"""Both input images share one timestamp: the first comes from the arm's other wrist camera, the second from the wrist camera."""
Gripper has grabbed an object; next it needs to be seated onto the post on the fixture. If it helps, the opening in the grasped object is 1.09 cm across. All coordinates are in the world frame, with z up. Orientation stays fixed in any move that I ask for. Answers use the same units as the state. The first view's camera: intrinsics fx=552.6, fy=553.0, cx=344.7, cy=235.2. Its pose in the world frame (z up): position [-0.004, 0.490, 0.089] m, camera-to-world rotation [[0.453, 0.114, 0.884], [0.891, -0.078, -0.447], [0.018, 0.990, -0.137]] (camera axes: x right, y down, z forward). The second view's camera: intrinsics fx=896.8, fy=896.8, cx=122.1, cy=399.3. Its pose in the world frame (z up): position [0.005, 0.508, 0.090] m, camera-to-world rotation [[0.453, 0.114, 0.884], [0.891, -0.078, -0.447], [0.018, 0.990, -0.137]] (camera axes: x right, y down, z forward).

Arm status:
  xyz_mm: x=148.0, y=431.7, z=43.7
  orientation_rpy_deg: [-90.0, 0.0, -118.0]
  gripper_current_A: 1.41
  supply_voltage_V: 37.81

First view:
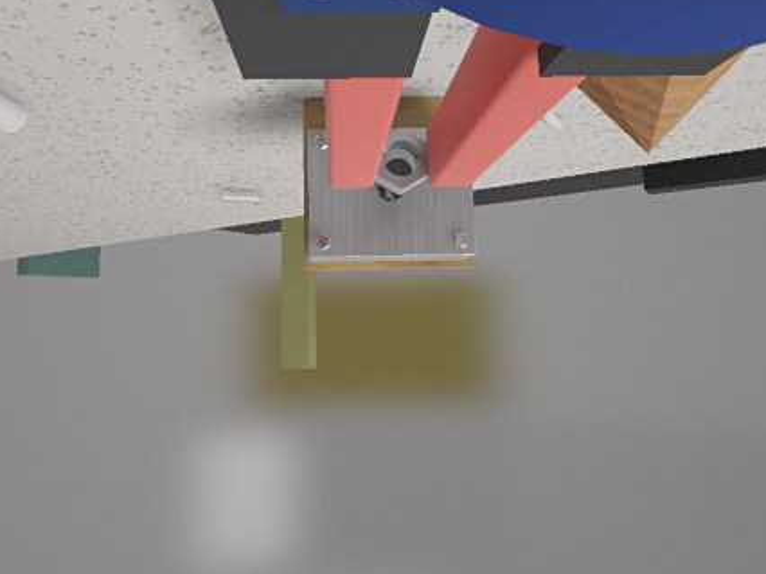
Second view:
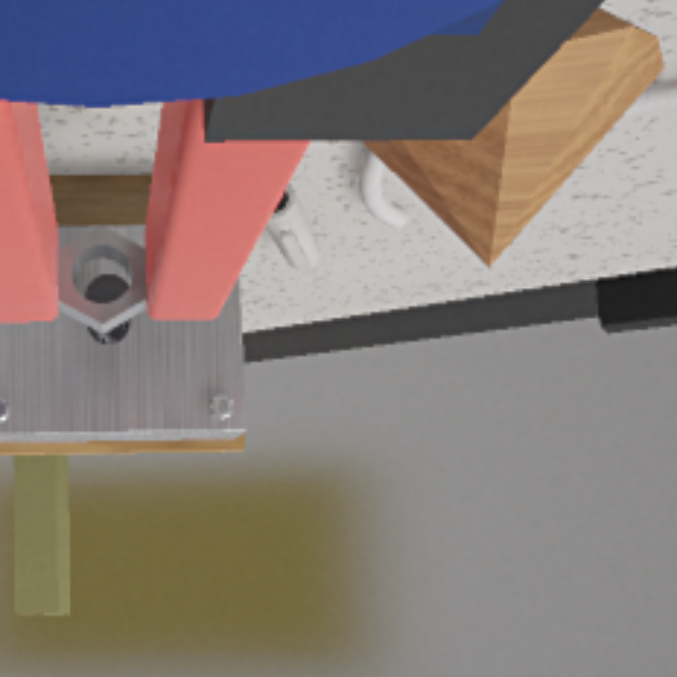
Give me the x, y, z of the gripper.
x=148.0, y=431.7, z=43.7

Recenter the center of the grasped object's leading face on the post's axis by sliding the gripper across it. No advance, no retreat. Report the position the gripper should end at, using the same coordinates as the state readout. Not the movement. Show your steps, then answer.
Now at x=148.0, y=431.7, z=43.7
Move by x=0.6, y=1.2, z=-1.0
x: 148.0 + 0.6 = 148.6
y: 431.7 + 1.2 = 432.9
z: 43.7 - 1.0 = 42.7
Final answer: x=148.6, y=432.9, z=42.7

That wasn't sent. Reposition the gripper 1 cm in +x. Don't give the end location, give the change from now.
x=10.0, y=0.0, z=0.0
